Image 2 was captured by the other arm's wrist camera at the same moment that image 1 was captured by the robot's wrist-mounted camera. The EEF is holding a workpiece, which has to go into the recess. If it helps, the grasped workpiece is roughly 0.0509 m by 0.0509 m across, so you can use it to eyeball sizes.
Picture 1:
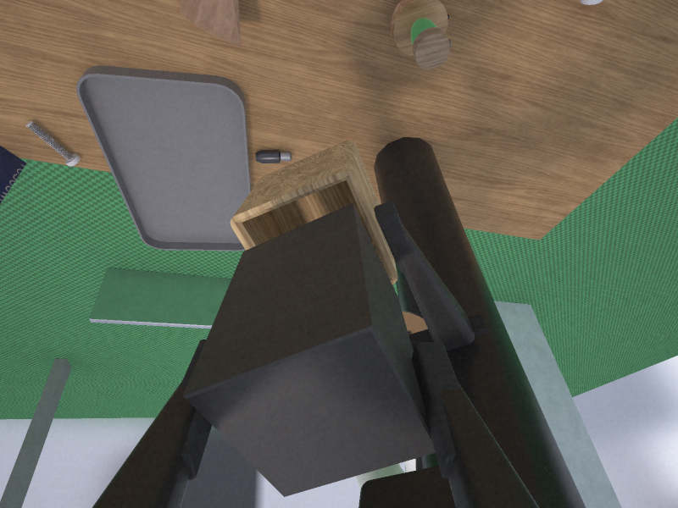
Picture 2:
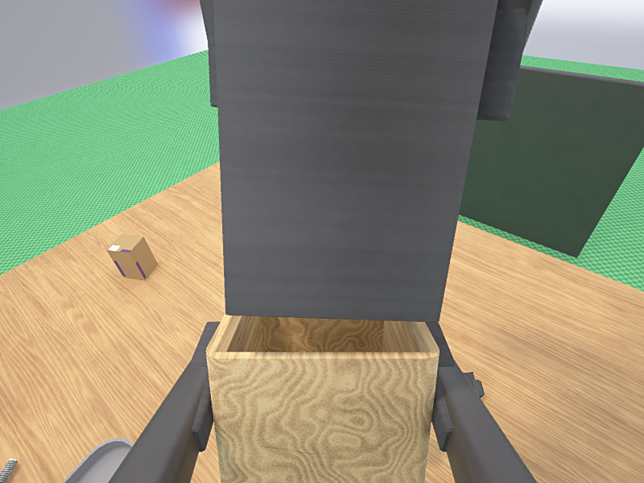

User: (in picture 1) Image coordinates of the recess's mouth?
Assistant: (316, 251)
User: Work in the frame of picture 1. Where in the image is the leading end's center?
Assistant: (323, 274)
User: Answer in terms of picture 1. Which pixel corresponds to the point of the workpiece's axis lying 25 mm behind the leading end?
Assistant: (323, 309)
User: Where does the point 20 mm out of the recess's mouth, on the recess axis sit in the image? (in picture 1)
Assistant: (312, 274)
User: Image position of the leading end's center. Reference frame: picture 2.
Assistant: (328, 276)
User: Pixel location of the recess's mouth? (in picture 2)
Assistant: (322, 302)
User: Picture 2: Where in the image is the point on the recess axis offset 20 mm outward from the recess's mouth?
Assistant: (322, 245)
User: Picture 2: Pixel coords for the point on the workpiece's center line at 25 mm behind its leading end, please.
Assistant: (334, 195)
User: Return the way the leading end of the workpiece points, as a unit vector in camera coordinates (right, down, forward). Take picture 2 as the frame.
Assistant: [-0.05, 0.95, 0.32]
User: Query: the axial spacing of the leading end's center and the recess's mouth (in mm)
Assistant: 11.8
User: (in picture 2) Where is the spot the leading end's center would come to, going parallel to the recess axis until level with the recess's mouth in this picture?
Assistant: (328, 311)
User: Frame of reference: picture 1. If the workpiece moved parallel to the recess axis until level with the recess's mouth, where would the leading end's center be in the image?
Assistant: (325, 260)
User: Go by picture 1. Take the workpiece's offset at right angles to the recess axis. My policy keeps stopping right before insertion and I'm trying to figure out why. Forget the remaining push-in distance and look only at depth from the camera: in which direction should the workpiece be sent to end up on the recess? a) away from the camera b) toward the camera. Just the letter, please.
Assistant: b
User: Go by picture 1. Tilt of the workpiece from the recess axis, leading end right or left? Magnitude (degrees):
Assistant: 3° left
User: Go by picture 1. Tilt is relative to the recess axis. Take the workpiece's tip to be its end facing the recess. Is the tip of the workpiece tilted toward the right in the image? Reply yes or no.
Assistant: no
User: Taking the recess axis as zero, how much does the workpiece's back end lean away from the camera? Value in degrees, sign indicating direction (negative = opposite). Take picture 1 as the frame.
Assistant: -1
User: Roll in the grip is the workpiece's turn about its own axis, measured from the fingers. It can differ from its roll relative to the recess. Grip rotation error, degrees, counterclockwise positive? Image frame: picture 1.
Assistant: +27°
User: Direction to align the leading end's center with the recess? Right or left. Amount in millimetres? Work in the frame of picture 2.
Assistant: 1.9 mm left
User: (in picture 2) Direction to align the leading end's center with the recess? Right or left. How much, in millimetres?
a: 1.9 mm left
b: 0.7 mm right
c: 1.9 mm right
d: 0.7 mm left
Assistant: a
